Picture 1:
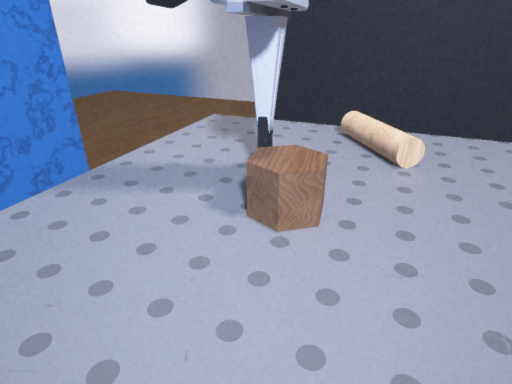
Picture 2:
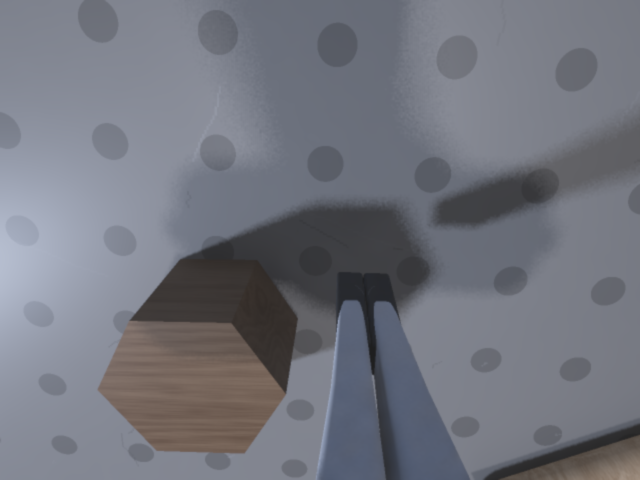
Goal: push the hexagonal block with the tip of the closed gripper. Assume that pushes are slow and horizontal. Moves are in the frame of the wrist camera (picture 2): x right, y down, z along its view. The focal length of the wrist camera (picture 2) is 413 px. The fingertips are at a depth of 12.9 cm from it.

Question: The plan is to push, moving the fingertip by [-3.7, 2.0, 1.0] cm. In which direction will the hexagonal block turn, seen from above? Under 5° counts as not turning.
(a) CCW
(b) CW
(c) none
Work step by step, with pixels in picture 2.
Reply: The push goes from [362, 285] to [249, 341].
In picture 2, it goes mostly left.
The center of mass is at [210, 349]. Projected to the push's height, it's at [205, 360].
The push's line passes through the center of mass.
Pushing left, through the center of mass, slides it with almost no turn.
Answer: c

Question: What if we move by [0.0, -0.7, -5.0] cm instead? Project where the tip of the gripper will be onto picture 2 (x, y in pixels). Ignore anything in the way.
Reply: [388, 277]

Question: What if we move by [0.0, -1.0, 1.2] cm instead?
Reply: [358, 251]

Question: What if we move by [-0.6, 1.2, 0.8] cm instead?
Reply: [341, 318]
